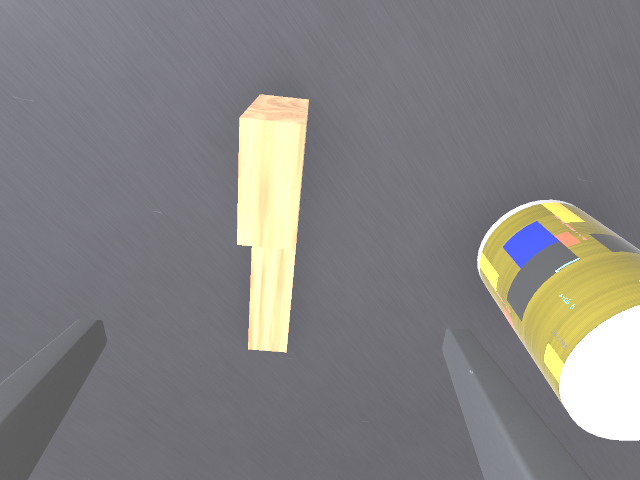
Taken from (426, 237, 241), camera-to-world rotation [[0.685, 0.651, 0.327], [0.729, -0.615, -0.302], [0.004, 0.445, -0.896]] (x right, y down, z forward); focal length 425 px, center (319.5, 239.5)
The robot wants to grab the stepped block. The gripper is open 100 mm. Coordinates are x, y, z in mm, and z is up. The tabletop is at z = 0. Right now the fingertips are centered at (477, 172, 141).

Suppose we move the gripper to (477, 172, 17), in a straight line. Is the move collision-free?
Yes.

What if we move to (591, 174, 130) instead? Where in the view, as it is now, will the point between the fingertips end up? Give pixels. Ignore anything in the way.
(484, 478)

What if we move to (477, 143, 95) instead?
(236, 301)

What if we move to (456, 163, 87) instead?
(235, 230)

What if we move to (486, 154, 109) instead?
(266, 321)
